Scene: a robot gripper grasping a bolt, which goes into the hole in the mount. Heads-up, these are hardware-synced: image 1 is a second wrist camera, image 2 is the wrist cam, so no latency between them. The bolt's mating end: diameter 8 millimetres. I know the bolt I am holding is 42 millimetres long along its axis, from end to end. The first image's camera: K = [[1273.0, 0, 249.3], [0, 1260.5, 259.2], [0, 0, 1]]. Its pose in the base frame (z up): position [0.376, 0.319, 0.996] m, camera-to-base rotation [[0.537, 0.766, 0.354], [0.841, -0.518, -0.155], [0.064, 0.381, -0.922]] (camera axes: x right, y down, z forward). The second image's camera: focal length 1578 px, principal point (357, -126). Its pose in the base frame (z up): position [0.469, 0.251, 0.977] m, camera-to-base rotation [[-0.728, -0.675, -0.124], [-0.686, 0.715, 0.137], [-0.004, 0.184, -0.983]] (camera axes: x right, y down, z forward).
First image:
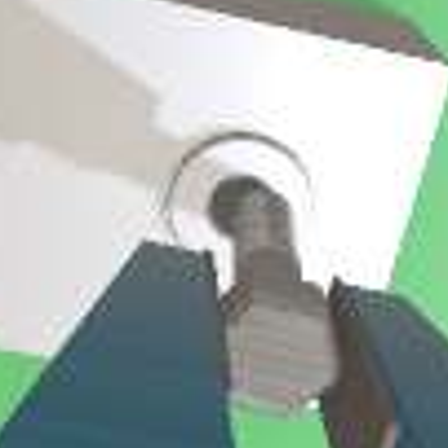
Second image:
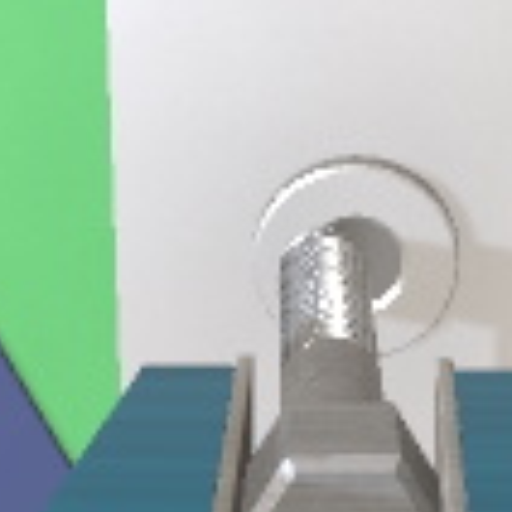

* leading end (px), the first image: (263, 217)
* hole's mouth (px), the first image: (241, 208)
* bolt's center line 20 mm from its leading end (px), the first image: (267, 276)
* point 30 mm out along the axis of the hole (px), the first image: (257, 303)
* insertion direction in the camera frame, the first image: [-0.06, -0.38, 0.92]
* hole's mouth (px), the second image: (355, 265)
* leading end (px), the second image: (322, 268)
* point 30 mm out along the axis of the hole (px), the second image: (353, 443)
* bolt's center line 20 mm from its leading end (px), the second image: (330, 380)
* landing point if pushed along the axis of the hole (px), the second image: (322, 262)
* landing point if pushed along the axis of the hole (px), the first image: (263, 214)
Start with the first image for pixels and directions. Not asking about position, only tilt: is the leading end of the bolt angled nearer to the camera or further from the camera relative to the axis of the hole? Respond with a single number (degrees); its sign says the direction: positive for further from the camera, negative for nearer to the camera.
+1
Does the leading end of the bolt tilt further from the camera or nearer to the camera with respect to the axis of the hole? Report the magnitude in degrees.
1° further
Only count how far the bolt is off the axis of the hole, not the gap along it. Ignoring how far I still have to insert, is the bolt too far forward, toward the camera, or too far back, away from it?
It's too far back.
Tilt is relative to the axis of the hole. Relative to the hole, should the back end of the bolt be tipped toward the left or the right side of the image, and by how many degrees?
Toward the right side, 3 degrees
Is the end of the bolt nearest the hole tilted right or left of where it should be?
right
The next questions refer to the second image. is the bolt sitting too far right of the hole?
no
